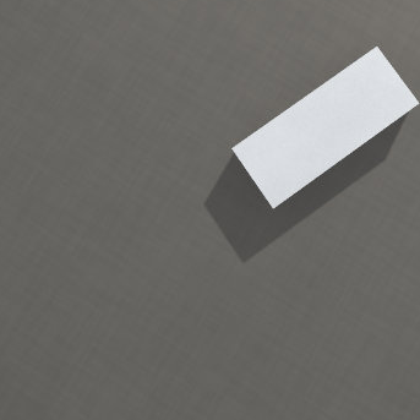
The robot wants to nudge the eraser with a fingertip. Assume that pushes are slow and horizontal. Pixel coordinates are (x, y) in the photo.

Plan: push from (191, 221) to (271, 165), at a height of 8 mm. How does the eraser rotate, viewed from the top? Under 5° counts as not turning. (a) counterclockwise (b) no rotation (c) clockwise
b
